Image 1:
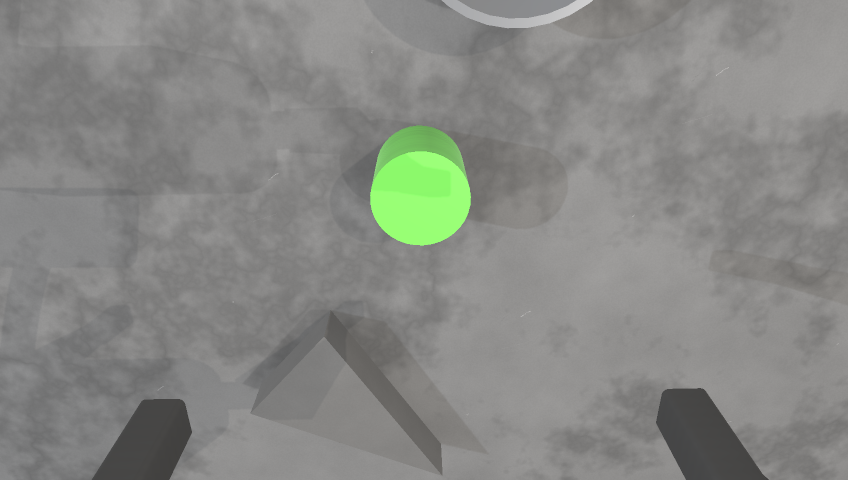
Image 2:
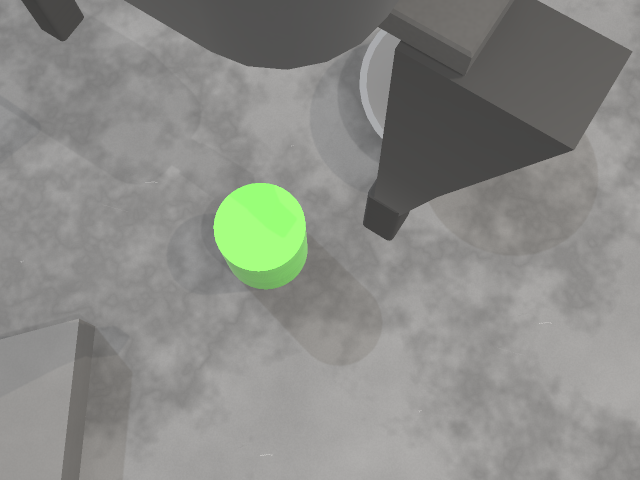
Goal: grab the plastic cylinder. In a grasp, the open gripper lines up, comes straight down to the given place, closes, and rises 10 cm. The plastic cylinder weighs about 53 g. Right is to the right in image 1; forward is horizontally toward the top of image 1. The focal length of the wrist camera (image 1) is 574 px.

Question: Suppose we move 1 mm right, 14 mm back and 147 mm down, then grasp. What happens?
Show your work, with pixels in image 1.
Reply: Open fingertips: [309, 217] and [535, 213]
Their height above the table: 19 mm
Way in: clear.
The fingers overlap it by 23 mm from their tips.
They meet a corner or a slope.
That's too steep for friction to hold.
Answer: It slips out as the fingers close.
